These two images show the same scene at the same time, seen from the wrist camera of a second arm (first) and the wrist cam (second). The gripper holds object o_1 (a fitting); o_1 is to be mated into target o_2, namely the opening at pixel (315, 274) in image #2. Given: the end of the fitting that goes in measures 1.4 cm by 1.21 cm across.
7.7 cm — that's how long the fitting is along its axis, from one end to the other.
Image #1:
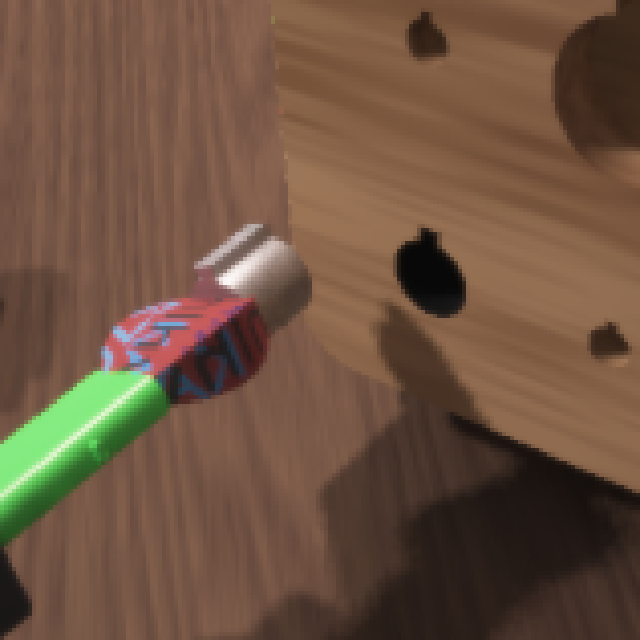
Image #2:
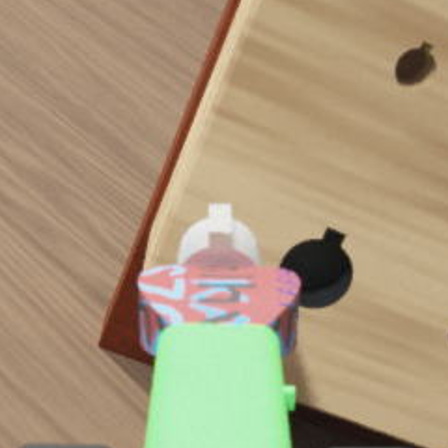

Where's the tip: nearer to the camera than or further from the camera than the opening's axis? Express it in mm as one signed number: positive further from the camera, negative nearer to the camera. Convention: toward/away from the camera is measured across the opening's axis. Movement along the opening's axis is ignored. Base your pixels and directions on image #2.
-9.8

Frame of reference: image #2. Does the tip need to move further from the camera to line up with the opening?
Yes

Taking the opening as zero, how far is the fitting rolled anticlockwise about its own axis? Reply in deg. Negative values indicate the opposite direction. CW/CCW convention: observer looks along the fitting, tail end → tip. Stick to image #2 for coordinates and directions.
21.6

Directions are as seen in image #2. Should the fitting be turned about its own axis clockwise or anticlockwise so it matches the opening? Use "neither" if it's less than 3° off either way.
Clockwise

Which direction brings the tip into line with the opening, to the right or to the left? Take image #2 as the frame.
Right

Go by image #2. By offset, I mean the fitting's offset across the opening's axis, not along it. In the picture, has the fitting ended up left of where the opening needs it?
Yes

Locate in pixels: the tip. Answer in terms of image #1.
[280, 273]

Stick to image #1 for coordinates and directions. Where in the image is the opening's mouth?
[429, 278]

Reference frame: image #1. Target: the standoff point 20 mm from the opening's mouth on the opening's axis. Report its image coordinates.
[344, 353]

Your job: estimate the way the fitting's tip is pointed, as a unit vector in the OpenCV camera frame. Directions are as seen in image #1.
[0.61, -0.59, 0.54]

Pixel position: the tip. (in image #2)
[219, 254]

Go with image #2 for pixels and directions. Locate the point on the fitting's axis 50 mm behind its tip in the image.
[218, 424]

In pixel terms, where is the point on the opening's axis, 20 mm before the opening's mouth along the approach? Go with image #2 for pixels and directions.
[326, 326]

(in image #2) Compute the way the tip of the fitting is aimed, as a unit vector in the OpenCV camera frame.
[-0.03, -0.50, 0.87]

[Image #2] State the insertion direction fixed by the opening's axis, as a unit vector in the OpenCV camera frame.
[-0.03, -0.50, 0.87]

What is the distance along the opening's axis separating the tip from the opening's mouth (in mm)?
11.6 mm

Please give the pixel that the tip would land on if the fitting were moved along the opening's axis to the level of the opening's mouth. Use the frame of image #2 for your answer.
[219, 228]

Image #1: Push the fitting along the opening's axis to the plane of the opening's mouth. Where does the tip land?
[330, 233]
